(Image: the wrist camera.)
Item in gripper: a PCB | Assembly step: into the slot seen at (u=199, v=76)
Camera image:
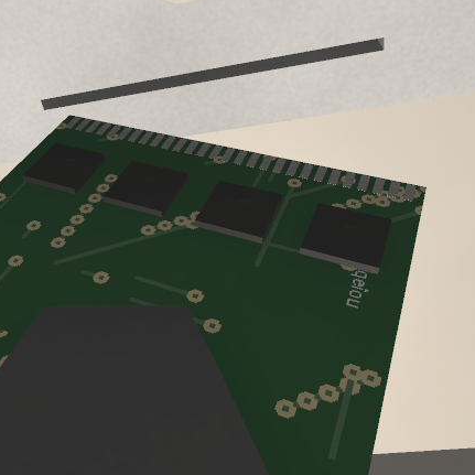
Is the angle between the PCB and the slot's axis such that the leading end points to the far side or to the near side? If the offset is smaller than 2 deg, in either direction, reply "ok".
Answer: Near side
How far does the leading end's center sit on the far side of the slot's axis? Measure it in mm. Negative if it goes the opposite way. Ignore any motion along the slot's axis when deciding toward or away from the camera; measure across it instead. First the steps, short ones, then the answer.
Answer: Leading end at [226, 150], slot at [199, 76]
Gap along the axis ≈ 13.2 mm
Pushed straight in, it lands at [226, 113]
Its miss has a component of 35.7 px to the far side
Scale that way ≈ 5.47 px/mm
Offset = 35.7 / 5.47 = 6.5 mm
=> 6.5
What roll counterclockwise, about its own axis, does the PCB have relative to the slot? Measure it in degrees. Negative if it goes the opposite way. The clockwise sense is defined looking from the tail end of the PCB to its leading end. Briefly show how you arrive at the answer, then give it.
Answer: Across its leading end, its midline runs from [74, 119] to [418, 189]
Matched to the slot, that would run from [81, 145] to [425, 156]
So it's rolled about 11° clockwise
=> -11
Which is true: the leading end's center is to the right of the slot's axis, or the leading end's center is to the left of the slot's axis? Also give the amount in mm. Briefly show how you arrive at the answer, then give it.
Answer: Leading end at [226, 150], slot at [199, 76]
Gap along the axis ≈ 13.2 mm
Pushed straight in, it lands at [226, 113]
Its miss has a component of 29.8 px right
Scale that way ≈ 5.81 px/mm
Offset = 29.8 / 5.81 = 5.1 mm
=> 5.1 mm right
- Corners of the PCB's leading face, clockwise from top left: [74, 115], [419, 185], [416, 194], [75, 123]
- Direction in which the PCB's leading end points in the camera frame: [0.45, -0.64, 0.62]
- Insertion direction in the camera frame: [0.15, -0.62, 0.77]
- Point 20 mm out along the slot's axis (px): [192, 131]
